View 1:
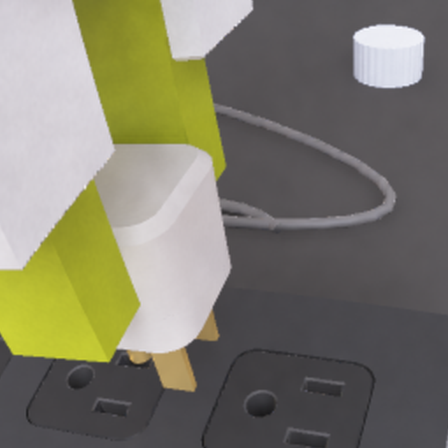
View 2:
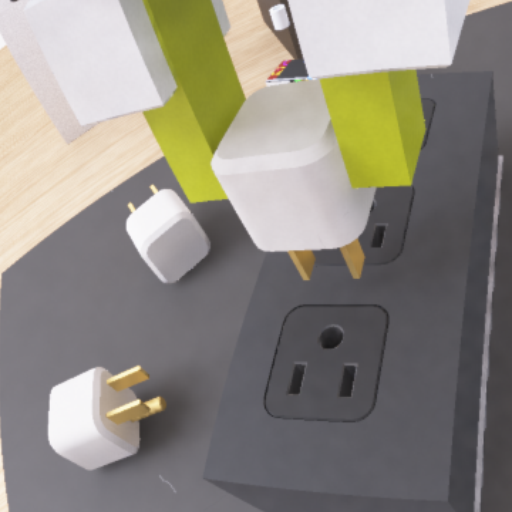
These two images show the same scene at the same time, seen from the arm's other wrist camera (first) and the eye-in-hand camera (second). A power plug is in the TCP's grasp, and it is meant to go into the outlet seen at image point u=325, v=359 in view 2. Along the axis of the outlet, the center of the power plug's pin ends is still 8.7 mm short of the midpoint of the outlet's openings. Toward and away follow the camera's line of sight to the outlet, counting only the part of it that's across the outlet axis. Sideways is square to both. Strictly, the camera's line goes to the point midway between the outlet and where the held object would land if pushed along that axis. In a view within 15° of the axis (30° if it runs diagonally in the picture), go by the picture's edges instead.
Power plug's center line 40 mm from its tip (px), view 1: (114,187)
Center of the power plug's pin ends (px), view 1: (168,359)
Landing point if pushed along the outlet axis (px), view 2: (349,274)
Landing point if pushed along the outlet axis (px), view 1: (178,387)
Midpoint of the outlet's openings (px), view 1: (289,407)
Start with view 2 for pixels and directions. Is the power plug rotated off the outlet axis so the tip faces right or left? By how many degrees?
0.0 degrees
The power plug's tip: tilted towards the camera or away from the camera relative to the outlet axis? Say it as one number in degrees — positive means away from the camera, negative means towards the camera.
0.0
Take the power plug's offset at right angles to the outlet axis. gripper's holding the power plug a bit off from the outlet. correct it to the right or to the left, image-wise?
to the left
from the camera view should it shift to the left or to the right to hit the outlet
to the left
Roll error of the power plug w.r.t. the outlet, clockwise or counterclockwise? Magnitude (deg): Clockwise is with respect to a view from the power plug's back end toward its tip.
Counterclockwise, 0.4 degrees
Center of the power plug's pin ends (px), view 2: (339,252)
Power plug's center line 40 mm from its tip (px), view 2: (282,119)
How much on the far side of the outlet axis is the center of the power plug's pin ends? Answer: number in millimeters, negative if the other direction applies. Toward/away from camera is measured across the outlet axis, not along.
18.9
